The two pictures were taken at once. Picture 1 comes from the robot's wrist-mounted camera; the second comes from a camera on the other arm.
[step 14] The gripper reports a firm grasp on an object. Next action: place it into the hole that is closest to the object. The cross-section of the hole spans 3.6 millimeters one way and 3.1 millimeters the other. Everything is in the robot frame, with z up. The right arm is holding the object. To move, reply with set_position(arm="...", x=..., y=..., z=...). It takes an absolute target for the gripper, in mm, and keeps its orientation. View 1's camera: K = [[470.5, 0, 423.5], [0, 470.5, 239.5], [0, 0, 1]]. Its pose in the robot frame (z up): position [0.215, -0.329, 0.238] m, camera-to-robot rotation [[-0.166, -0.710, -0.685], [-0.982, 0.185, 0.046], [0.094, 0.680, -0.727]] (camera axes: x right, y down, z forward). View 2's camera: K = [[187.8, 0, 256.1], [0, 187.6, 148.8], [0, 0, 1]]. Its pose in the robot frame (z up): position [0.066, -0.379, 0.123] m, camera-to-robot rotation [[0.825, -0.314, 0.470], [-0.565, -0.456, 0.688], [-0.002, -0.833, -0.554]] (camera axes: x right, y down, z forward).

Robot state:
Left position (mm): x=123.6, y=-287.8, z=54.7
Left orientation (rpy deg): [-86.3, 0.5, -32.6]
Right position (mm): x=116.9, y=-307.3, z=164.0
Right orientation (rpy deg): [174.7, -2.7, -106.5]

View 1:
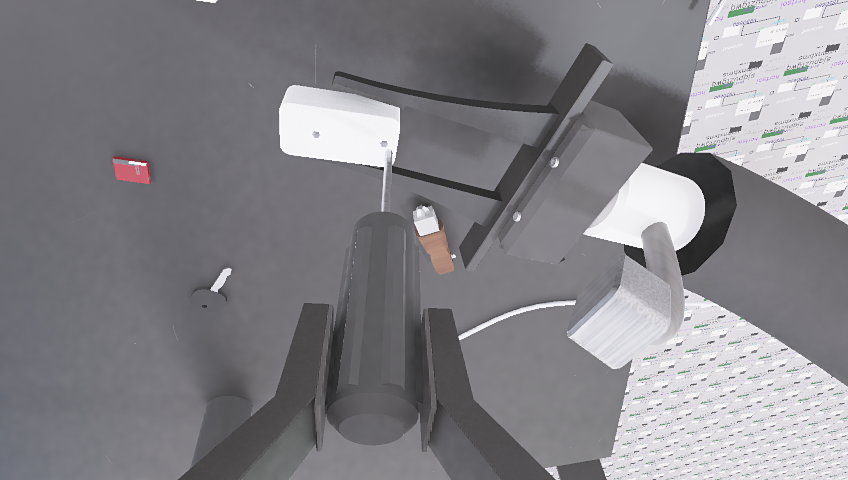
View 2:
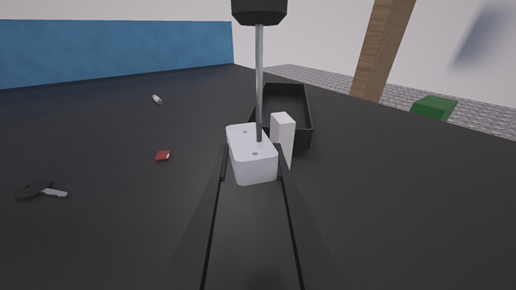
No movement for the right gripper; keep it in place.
set_position(arm="right", x=116.9, y=-307.3, z=164.0)

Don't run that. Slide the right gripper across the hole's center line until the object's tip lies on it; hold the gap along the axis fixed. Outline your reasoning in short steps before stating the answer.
Now at x=116.9, y=-307.3, z=164.0
Move by x=-0.9, y=2.4, z=-0.1
x: 116.9 - 0.9 = 116.0
y: -307.3 + 2.4 = -304.9
z: 164.0 - 0.1 = 163.9
=> set_position(arm="right", x=116.0, y=-304.9, z=163.9)
